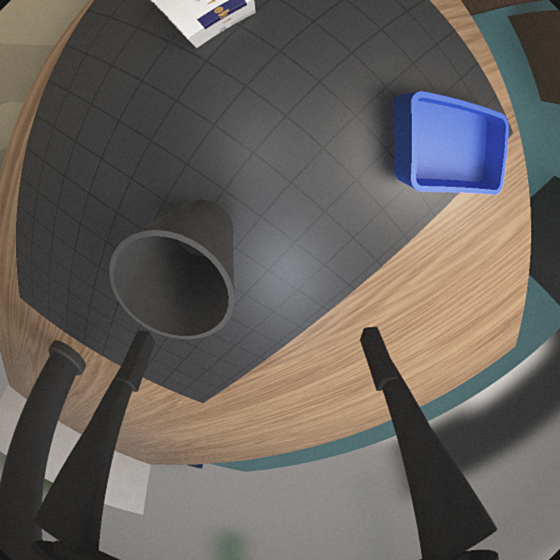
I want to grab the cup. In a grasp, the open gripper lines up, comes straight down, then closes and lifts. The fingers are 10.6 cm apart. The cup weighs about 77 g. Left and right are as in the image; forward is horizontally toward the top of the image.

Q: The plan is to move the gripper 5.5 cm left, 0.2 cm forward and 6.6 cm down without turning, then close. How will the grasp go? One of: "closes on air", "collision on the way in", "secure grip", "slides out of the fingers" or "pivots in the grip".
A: secure grip

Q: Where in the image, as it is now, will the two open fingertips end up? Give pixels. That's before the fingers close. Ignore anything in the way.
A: [122, 268] and [254, 262]

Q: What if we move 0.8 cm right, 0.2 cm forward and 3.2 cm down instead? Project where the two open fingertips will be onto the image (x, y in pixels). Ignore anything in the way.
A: [181, 295] and [359, 290]

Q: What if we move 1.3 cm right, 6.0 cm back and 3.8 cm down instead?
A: [210, 351] and [346, 347]
